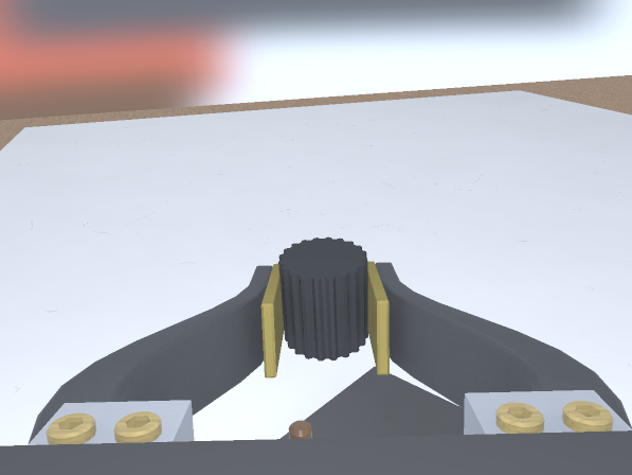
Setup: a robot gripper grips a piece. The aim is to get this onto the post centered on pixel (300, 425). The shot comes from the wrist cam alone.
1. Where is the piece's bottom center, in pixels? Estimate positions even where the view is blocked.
[326, 334]
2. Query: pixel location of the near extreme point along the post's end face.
[300, 430]
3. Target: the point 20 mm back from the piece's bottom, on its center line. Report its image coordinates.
[323, 265]
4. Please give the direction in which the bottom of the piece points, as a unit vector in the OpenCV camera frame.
[0.05, 0.91, 0.41]
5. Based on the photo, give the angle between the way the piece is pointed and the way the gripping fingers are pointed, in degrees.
76°
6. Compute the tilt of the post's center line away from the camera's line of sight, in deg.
49°
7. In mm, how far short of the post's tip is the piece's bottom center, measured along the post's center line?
12.7 mm
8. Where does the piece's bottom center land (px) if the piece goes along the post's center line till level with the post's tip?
[327, 376]
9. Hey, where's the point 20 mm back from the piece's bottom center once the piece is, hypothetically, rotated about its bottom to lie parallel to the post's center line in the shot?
[324, 263]
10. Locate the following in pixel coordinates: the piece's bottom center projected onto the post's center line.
[297, 379]
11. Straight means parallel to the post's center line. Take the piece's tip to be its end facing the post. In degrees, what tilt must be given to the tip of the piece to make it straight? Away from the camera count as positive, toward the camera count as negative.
-4°
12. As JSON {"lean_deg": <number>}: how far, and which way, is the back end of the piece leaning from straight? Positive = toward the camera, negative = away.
{"lean_deg": 4}
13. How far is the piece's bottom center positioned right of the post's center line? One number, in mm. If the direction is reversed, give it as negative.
7.2
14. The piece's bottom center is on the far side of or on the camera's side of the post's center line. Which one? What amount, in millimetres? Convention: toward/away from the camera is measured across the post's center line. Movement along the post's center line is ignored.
far side, 18.2 mm
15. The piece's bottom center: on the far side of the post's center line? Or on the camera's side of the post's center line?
far side
